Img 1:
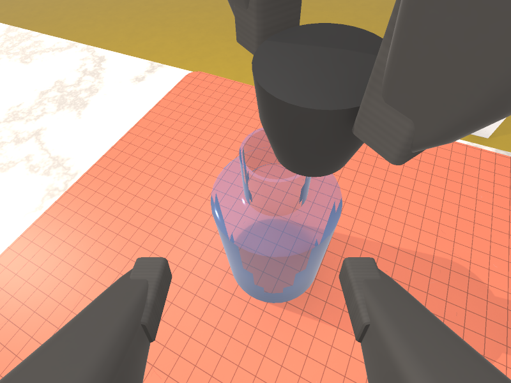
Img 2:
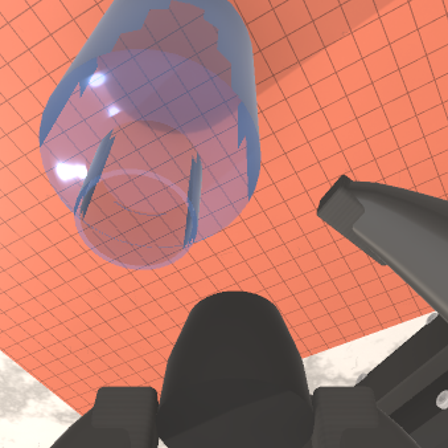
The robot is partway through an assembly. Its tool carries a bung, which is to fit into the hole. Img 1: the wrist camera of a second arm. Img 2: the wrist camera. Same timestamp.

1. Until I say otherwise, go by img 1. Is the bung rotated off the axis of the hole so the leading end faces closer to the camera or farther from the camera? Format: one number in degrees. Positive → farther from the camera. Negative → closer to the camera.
1
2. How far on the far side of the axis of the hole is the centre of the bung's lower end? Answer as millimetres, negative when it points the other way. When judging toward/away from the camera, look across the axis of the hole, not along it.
-22.3
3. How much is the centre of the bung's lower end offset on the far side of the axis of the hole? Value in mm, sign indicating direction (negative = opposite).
-22.3
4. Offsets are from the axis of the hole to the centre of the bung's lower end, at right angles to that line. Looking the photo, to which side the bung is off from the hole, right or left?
Right
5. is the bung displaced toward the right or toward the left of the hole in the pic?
toward the right
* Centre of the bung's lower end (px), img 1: [311, 146]
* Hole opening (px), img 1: [276, 151]
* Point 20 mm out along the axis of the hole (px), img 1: [277, 111]
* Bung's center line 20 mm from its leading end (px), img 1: [321, 79]
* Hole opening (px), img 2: [136, 222]
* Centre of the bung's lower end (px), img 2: [234, 325]
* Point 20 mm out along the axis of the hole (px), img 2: [123, 277]
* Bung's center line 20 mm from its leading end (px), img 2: [235, 406]
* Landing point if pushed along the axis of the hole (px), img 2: [234, 244]
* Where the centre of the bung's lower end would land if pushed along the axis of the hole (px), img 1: [302, 202]
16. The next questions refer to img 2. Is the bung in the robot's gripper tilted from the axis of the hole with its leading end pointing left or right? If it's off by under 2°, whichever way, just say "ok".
ok
